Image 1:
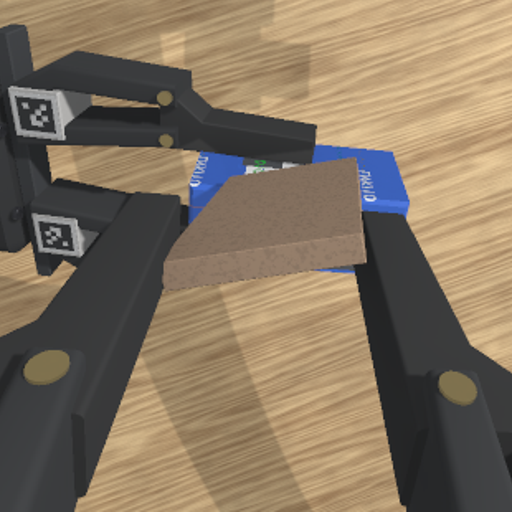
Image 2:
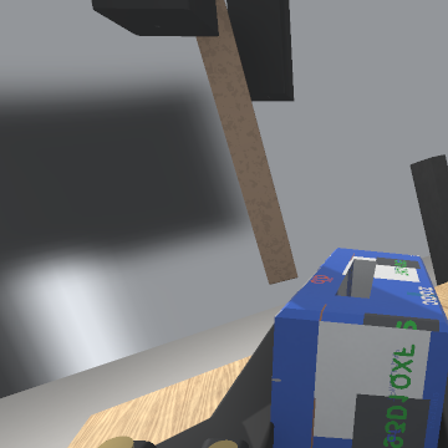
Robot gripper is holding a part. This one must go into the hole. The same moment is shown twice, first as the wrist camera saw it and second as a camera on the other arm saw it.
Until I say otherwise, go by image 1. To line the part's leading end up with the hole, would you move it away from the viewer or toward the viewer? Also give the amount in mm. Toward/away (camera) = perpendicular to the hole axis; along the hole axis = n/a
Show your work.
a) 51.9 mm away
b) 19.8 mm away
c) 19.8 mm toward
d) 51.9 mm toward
Image 1: tip at (294, 175), hole at (287, 225)
Image 2: tip at (280, 258), hole at (360, 274)
Let g be the gap along the axis, d the offset away from image 1's camera, and s the offset to the right in image 1
s ≈ 1.7 mm
In image 1 it looks -14.3 mm out along the axis: 0.61 g + 0.79 d - 0.01 s = -14.3
In image 2 it looks 2.4 mm out along the axis: 0.97 g + 0.01 d + 0.23 s = 2.4
Solving: g = 2.3 mm, d = -19.8 mm
Answer: b
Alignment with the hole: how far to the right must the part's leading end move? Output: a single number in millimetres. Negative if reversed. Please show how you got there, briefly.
Tip at (294, 175), hole at (287, 225)
Gap along the axis ≈ 2.2 mm
Pushed straight in, it lands at (294, 172)
Its miss has a component of 5.7 px to the right
Scale that way ≈ 3.26 px/mm
Offset = 5.7 / 3.26 = 1.7 mm
Answer: -1.7
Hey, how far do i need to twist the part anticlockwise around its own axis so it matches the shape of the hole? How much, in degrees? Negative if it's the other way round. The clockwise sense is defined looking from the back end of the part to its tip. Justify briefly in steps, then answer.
Across its tip, its midline runs from (232, 185) to (357, 166)
Matched to the hole, that would run from (231, 166) to (357, 184)
So it's rolled about 17° anticlockwise
Answer: -17
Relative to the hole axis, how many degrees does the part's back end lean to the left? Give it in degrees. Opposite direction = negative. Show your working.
Tip at (294, 175)
50 mm back along its center line: (267, 245)
If it were straight, that would be at (292, 305)
The difference has a component of 25.9 px to the left
At about 4.99 px/mm, that's 25.9 / 4.99 = 5.2 mm
Its back end leans asin(5.2 / 50) = 6° that way, so its tip points to the right
Answer: 6
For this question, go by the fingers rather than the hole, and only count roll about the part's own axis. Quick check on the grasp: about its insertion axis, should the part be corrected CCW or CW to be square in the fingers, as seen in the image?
CW
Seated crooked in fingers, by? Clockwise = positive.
-16°
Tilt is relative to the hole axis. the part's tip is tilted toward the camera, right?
no
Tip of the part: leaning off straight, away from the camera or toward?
Away
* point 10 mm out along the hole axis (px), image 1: (286, 246)
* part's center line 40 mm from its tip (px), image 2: (231, 81)
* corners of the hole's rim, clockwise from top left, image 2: (354, 258), (376, 261), (369, 298), (334, 295)
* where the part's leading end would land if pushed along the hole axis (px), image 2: (280, 266)
